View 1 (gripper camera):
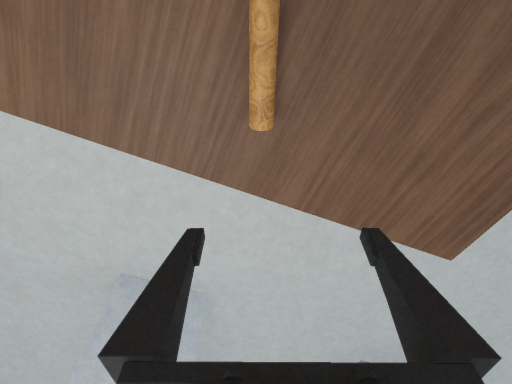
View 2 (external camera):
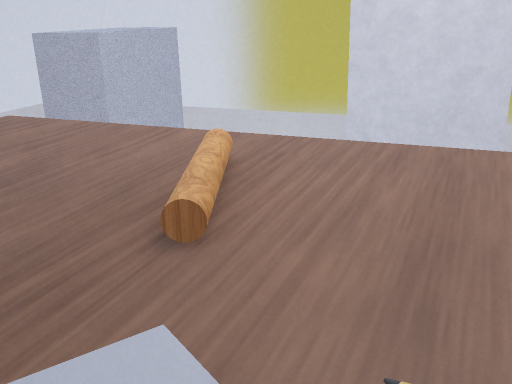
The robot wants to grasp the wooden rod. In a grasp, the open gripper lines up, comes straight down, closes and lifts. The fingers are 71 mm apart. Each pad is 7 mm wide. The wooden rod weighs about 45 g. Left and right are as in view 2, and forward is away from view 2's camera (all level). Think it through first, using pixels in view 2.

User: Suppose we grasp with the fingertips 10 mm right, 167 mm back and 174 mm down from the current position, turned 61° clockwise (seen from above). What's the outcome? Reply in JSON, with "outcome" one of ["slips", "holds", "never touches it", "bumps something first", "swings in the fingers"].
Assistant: Open fingertips: (166, 216) and (222, 272)
Their height above the table: 12 mm
Way in: a finger hits the wooden rod at (169, 199).
Answer: {"outcome": "bumps something first"}
